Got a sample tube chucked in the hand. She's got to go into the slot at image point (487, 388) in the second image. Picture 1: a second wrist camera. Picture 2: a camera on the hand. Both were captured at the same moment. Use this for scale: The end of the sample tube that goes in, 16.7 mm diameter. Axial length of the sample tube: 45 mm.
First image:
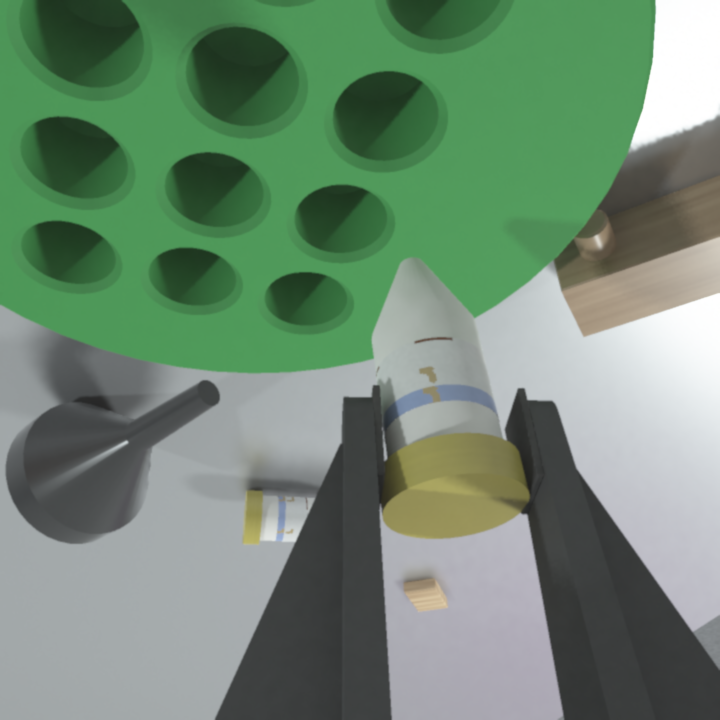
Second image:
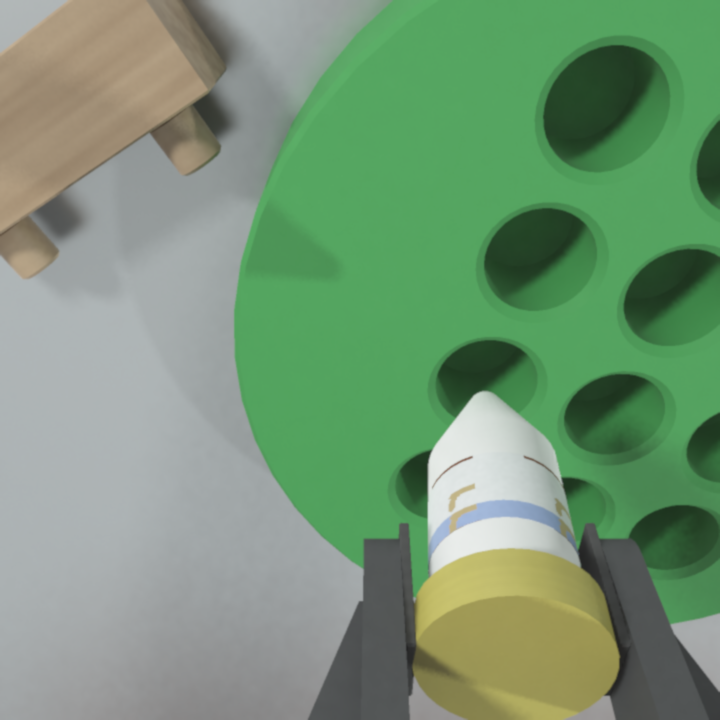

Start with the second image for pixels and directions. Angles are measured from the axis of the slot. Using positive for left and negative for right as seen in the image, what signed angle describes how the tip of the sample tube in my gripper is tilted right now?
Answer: -3.1°

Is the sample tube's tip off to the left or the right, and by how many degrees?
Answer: The right, 3.1°

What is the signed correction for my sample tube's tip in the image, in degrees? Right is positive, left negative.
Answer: -3.1°

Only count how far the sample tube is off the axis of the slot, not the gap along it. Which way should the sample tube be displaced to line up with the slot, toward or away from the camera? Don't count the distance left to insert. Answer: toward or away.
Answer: away

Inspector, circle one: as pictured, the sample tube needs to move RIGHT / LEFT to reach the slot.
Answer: Right
